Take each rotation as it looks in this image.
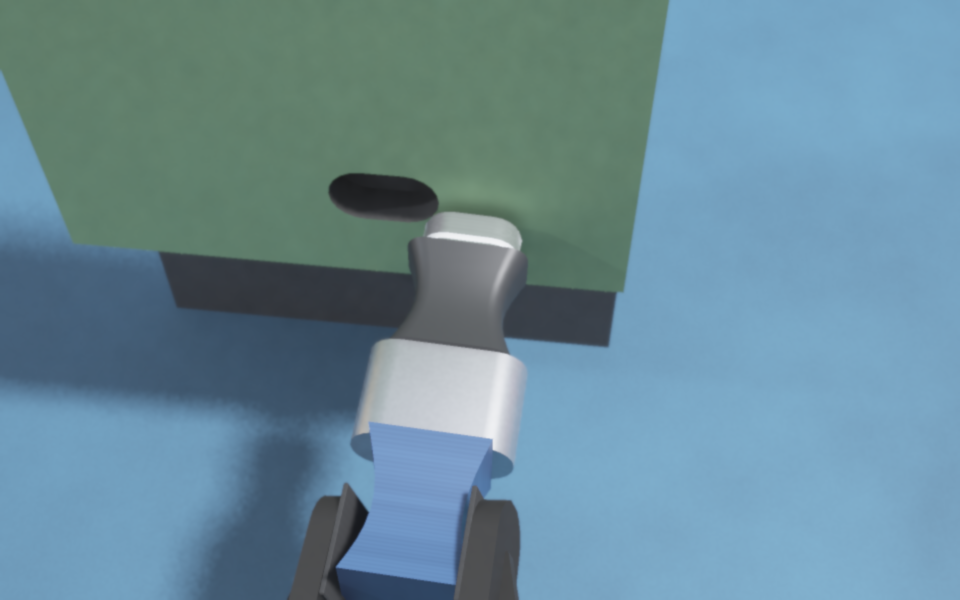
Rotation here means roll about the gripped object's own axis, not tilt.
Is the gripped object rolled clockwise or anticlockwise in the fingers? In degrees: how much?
Clockwise, 15°
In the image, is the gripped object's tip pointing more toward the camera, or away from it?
Away
